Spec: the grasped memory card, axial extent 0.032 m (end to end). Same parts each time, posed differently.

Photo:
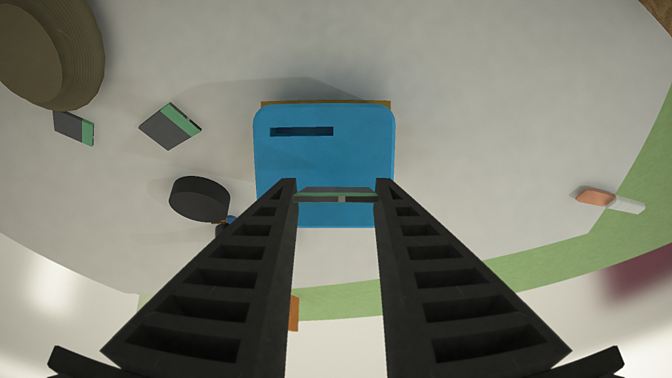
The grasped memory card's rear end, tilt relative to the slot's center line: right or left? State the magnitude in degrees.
1° left
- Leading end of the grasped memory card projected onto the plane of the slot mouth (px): (337, 183)
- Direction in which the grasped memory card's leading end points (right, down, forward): [0.02, -0.08, 1.00]
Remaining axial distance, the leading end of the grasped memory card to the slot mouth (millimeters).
Can't tell exactly when looking along the axis: probably 5 to 18 mm. A look from the side would help.

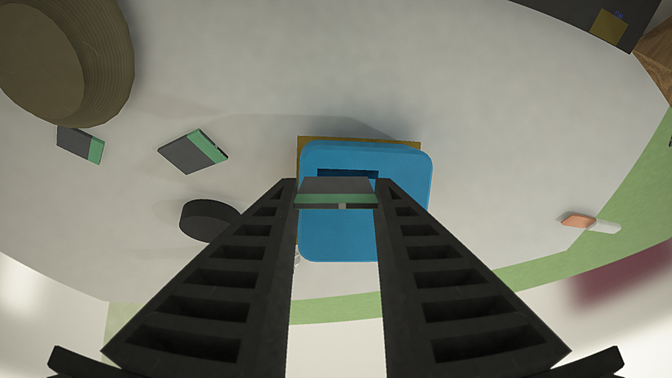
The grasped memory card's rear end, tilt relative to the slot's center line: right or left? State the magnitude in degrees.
5° left
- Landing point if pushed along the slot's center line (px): (333, 173)
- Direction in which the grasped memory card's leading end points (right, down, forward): [0.00, -0.27, 0.96]
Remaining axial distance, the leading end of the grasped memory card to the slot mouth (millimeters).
Can't tell exactly when looking along the axis: probably 5 to 19 mm. A look from the side would help.

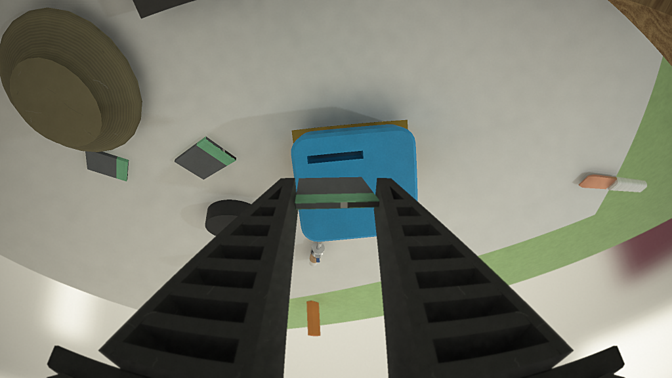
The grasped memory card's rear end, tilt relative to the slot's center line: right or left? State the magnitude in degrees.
5° right
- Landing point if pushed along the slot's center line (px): (331, 167)
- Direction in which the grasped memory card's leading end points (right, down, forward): [-0.08, -0.25, 0.96]
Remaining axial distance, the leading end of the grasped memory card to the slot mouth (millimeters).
Can't tell exactly when looking along the axis: probably 20 to 35 mm. A look from the side would help.

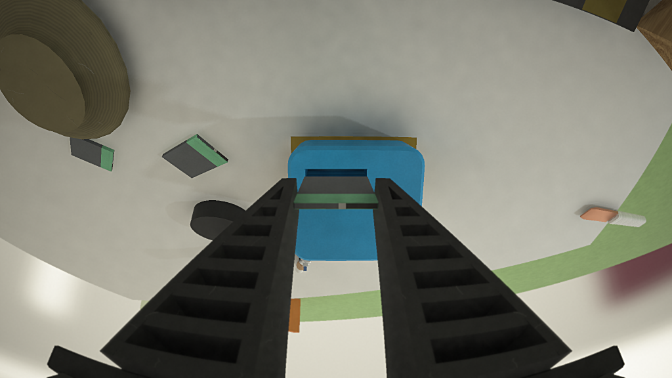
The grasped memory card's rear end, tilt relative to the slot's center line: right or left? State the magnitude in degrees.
0°
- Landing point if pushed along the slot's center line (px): (335, 173)
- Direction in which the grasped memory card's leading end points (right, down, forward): [0.00, -0.27, 0.96]
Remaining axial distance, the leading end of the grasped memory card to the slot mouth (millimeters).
Can't tell exactly when looking along the axis: probably 6 to 20 mm. A look from the side would help.

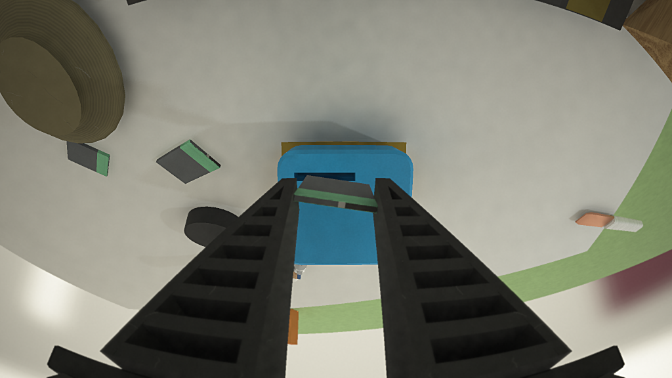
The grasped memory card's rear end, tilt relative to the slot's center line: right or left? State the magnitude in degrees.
2° left
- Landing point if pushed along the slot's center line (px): (337, 176)
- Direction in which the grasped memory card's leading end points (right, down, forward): [0.03, -0.21, 0.98]
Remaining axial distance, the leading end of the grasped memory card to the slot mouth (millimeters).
Can't tell exactly when looking along the axis: probably 7 to 21 mm. A look from the side would help.

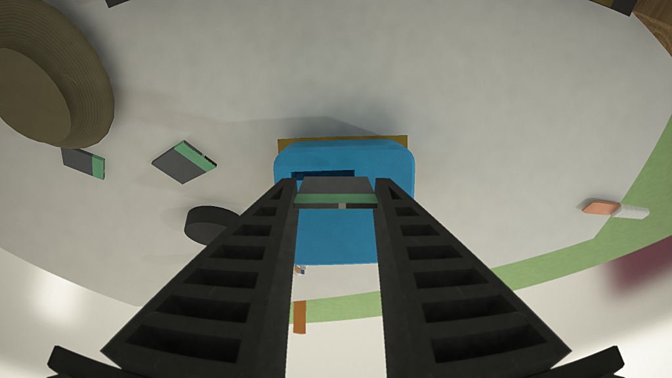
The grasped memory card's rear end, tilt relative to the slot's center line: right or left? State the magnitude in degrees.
0°
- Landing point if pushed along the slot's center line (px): (335, 175)
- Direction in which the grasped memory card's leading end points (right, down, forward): [0.00, -0.27, 0.96]
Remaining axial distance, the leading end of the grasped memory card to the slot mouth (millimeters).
Can't tell exactly when looking along the axis: probably 2 to 16 mm. A look from the side would help.

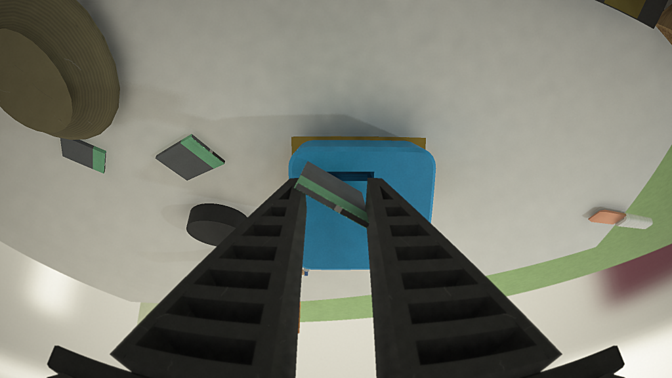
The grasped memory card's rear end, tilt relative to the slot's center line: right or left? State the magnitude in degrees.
0°
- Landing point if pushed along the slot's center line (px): (333, 178)
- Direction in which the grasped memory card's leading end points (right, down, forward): [0.00, -0.27, 0.96]
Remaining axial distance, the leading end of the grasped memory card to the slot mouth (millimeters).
Can't tell exactly when looking along the axis: probably 0 to 9 mm. A look from the side would help.

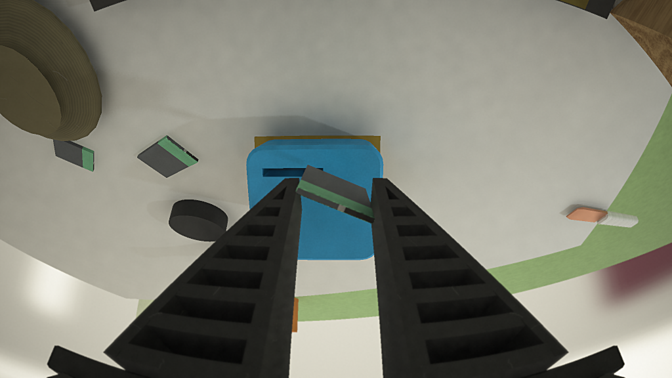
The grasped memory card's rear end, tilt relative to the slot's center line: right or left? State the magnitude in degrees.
0°
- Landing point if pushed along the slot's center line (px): (335, 173)
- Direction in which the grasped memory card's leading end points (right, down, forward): [0.00, -0.27, 0.96]
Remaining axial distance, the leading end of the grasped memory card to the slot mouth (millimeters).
Can't tell exactly when looking along the axis: probably 6 to 20 mm. A look from the side would help.
